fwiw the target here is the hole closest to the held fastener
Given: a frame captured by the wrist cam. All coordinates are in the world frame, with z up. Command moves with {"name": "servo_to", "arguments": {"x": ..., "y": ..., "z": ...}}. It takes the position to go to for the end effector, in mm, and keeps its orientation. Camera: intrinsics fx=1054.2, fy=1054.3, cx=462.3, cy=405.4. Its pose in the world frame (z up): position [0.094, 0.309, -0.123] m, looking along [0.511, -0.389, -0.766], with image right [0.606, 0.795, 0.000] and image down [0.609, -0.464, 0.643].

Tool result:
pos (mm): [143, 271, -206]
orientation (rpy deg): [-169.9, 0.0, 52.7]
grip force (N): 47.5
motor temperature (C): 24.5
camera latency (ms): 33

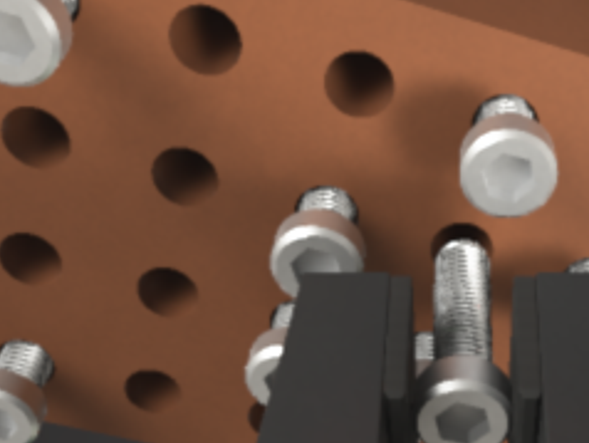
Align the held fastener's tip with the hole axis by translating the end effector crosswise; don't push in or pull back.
{"name": "servo_to", "arguments": {"x": 143, "y": 271, "z": -206}}
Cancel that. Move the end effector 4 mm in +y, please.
{"name": "servo_to", "arguments": {"x": 143, "y": 275, "z": -206}}
